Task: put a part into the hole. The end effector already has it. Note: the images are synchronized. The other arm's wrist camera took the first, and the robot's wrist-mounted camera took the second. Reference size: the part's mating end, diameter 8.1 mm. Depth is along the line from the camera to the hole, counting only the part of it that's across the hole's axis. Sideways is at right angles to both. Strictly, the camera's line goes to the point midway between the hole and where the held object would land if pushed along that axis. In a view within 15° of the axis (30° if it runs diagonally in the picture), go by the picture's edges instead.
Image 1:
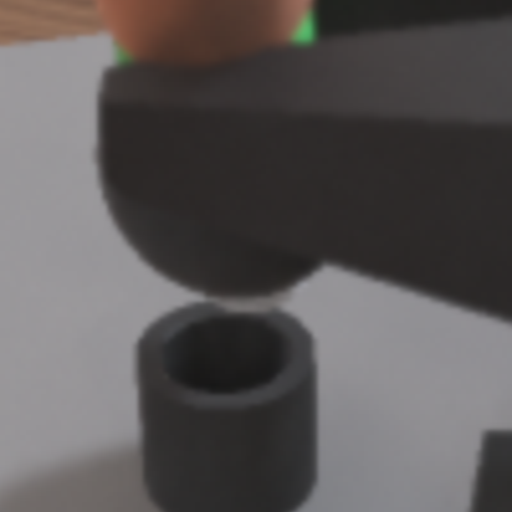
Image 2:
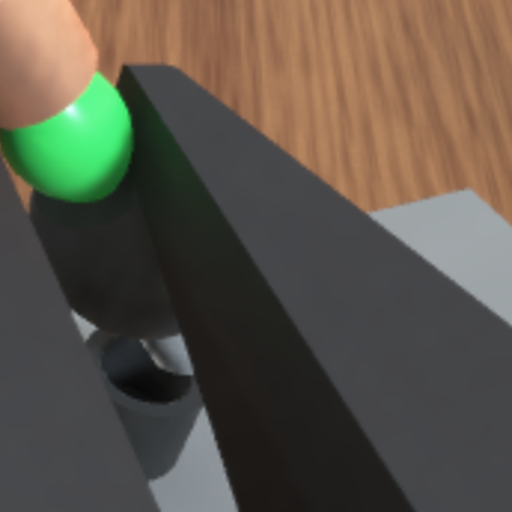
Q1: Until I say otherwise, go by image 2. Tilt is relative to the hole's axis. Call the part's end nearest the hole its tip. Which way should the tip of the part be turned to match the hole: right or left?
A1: Left

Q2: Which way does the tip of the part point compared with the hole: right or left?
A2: Right

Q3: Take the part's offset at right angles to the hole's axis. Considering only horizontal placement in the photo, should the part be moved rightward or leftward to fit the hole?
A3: It should be moved leftward.

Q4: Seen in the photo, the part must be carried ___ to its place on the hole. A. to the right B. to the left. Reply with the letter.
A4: B

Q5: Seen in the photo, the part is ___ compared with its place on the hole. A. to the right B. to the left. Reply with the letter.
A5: A
